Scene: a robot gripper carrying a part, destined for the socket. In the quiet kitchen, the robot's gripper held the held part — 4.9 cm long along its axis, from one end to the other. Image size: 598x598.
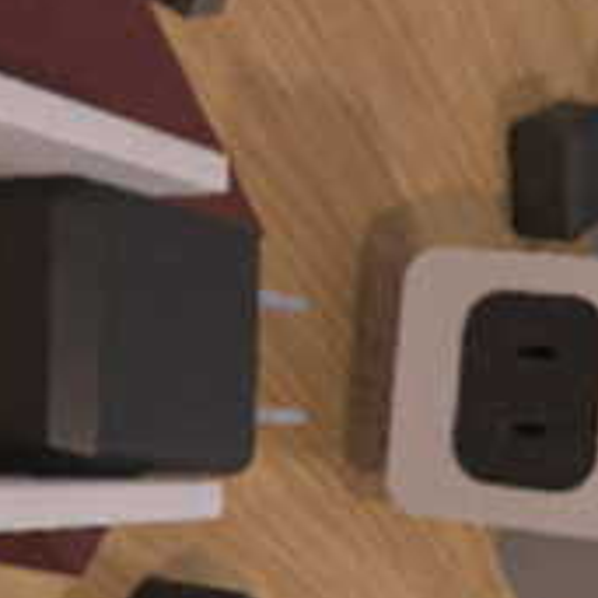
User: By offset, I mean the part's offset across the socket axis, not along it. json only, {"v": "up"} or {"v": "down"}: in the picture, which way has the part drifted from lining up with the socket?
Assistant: {"v": "up"}
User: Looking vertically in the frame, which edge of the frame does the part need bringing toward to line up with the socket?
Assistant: The bottom edge
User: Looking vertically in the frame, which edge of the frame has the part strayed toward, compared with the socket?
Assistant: The top edge
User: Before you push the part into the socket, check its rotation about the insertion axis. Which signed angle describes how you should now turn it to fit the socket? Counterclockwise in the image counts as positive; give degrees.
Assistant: -5°
